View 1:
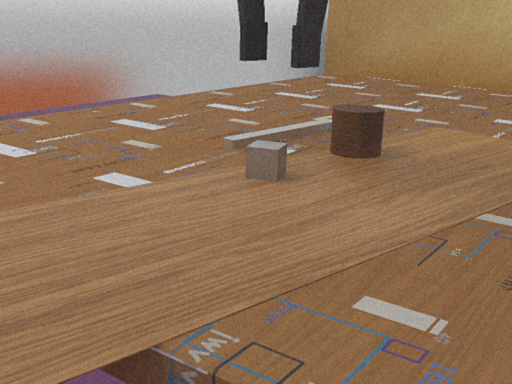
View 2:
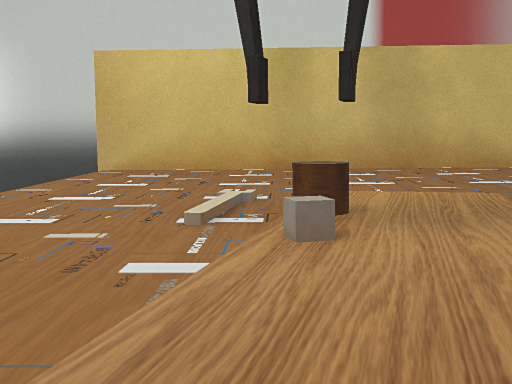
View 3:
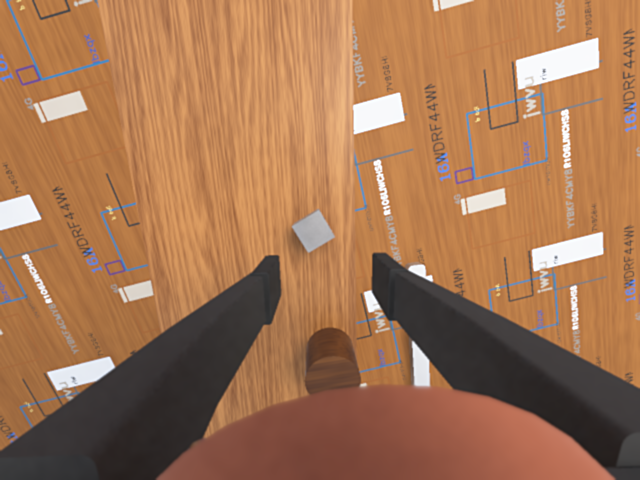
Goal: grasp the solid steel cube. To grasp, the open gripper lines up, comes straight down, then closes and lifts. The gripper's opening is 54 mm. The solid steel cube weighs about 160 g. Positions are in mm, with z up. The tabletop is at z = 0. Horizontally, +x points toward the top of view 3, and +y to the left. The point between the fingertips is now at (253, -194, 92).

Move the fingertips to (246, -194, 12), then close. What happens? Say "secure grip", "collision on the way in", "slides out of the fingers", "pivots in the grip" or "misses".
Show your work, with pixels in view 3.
Open fingertips: (293, 253) and (350, 251)
Their height above the table: 12 mm
Way in: clear.
The fingers overlap it by 15 mm from their tips.
They meet a corner or a slope.
That's too steep for friction to hold.
Answer: slides out of the fingers

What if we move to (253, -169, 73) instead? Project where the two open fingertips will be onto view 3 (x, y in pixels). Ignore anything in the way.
(248, 266) and (328, 264)

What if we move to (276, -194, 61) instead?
(286, 229) and (362, 227)

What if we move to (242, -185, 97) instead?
(265, 296) and (358, 293)

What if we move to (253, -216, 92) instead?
(318, 275) and (408, 272)

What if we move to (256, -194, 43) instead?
(289, 251) and (356, 249)

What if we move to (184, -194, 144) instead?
(268, 469) and (393, 464)

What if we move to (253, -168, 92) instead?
(235, 276) and (327, 273)

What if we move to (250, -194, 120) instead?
(272, 301) and (385, 297)
